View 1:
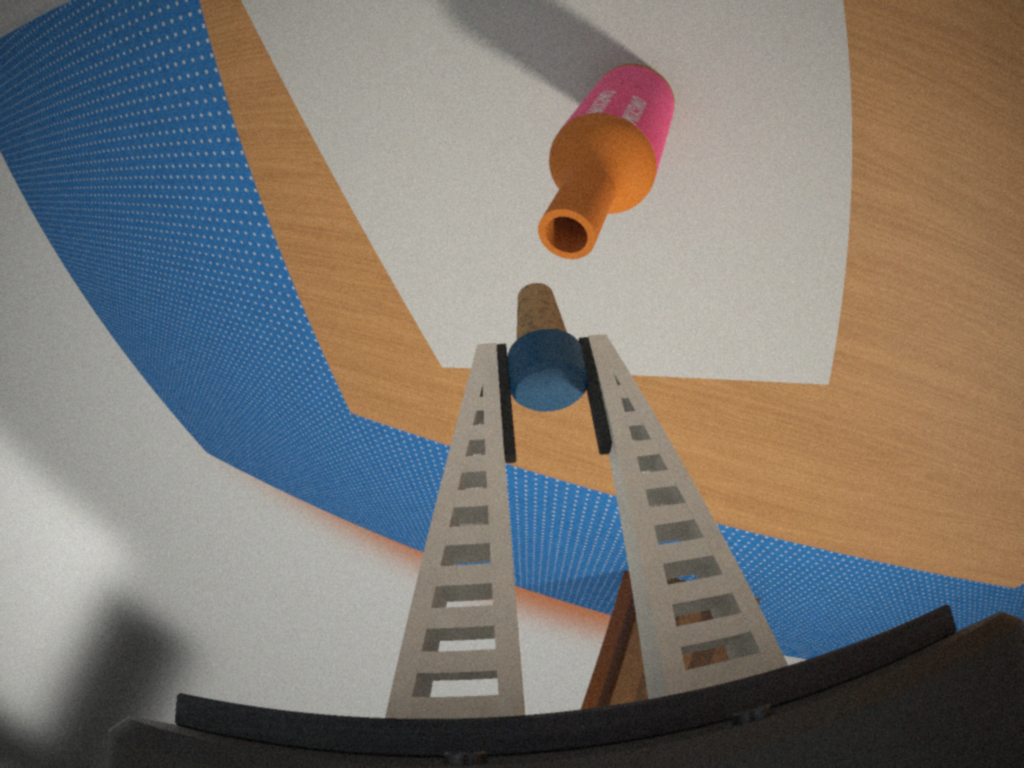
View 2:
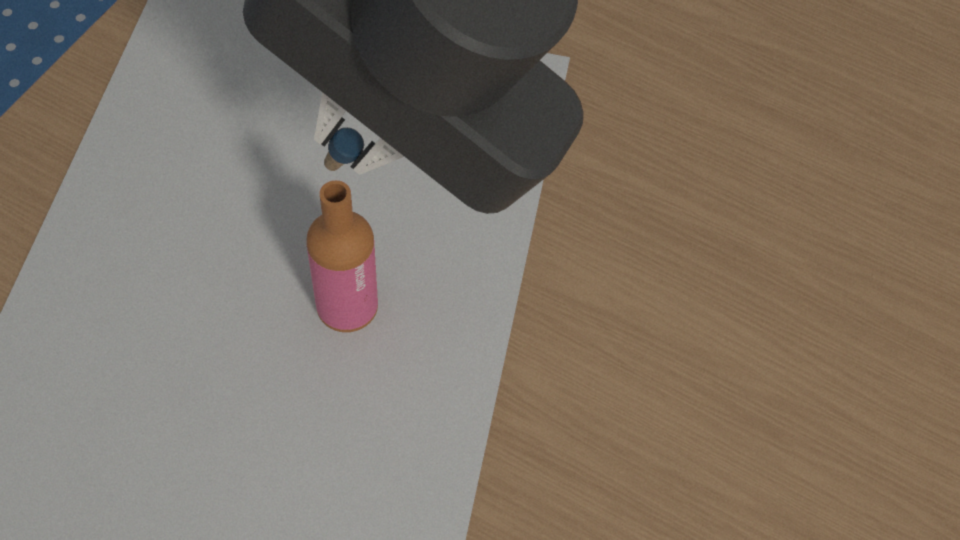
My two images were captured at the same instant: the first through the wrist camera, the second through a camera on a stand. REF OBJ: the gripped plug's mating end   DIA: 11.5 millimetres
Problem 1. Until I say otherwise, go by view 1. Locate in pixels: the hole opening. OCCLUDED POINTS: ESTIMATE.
[566, 235]
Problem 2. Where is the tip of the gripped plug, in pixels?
[535, 296]
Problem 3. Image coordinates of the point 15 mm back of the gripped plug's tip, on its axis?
[542, 340]
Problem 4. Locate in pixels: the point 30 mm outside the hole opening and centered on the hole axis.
[532, 301]
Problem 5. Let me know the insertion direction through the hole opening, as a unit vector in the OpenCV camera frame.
[0.35, -0.74, 0.57]
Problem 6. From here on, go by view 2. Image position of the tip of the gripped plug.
[331, 163]
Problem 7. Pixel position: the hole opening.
[335, 193]
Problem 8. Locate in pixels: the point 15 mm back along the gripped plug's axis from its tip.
[340, 152]
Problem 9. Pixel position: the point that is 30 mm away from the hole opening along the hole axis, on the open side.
[331, 160]
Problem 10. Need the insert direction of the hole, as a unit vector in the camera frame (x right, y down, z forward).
[-0.04, 0.51, 0.86]
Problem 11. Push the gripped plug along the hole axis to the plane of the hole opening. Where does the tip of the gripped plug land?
[335, 193]
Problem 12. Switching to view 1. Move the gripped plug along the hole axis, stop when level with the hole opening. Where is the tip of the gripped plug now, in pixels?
[566, 235]
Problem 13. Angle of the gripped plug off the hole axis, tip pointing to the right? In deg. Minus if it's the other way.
-23
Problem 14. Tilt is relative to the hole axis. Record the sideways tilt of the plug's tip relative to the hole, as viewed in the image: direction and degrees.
Left, 23°
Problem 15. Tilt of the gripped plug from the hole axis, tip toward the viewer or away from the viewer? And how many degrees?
away, 9°
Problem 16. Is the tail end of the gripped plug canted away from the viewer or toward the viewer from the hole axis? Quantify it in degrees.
toward, 9°
